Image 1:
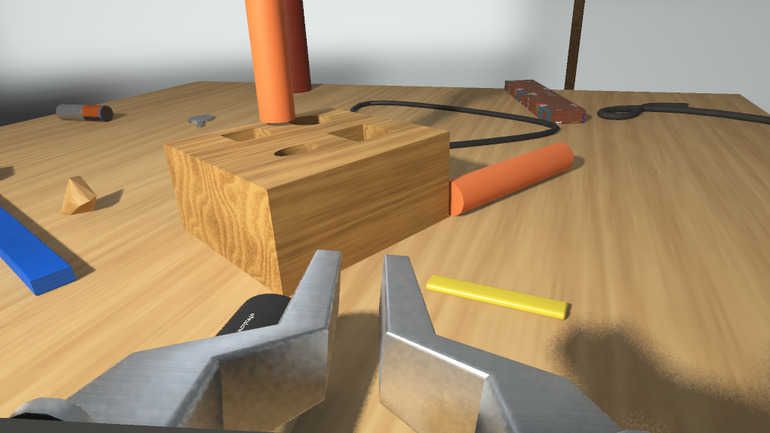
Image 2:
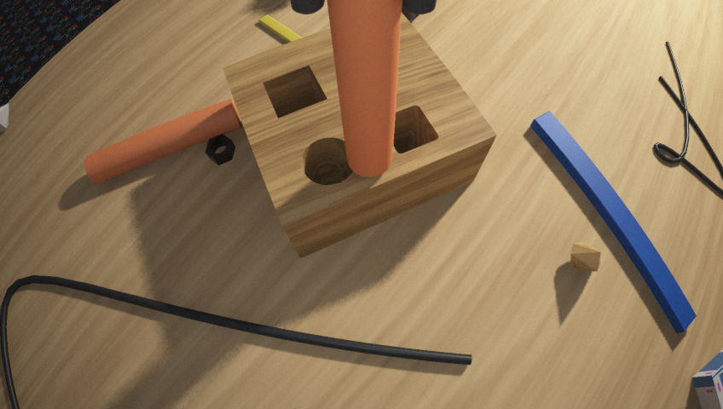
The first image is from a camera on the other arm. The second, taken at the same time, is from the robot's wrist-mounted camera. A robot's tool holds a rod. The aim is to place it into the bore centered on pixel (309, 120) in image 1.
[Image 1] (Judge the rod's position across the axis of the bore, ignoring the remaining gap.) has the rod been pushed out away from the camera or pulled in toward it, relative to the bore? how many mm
pulled in toward the camera, 2.6 mm
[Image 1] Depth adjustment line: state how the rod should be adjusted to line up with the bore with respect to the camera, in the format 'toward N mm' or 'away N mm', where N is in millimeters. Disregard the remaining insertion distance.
away 2.6 mm
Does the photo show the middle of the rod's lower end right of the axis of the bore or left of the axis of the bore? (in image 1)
left
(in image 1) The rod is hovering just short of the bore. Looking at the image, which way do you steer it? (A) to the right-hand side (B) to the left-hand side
A
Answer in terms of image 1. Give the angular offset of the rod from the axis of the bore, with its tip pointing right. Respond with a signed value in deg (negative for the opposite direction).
-1
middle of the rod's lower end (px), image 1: (278,119)
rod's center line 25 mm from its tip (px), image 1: (273,75)
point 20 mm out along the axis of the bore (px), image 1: (306,86)
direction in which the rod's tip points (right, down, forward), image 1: [0.02, 0.91, 0.41]
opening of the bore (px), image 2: (328,160)
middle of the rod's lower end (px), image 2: (369,156)
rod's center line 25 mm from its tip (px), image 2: (368,125)
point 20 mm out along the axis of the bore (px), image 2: (324,136)
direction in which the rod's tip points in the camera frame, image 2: [0.03, 0.40, 0.92]
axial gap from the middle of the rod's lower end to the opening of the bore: 2.8 mm
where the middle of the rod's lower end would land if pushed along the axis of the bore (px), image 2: (369,160)
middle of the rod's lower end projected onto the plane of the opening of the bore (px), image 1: (278,123)
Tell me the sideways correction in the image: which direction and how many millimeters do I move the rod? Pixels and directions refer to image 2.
Left, 18.6 mm
